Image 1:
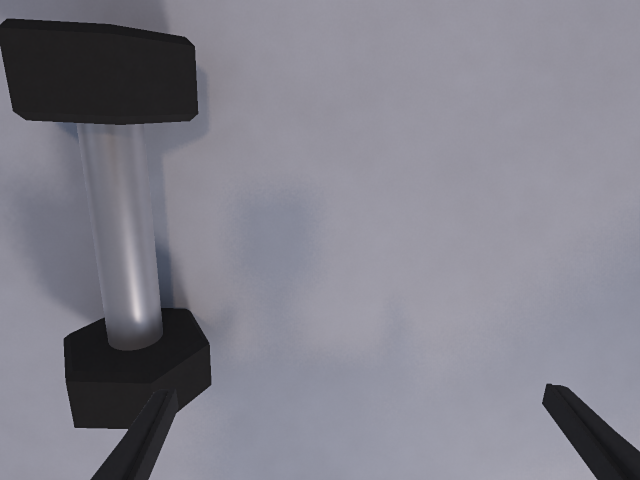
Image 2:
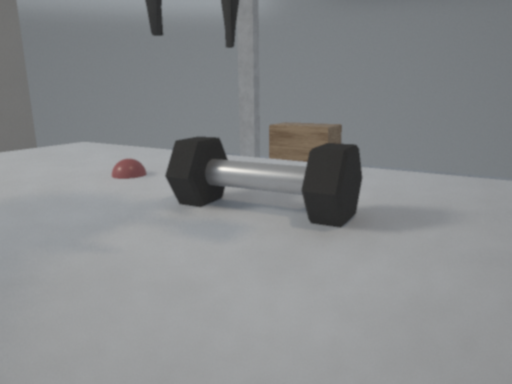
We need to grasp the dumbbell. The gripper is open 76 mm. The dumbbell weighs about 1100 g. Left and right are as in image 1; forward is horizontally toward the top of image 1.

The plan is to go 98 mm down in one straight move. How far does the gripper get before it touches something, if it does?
All the way
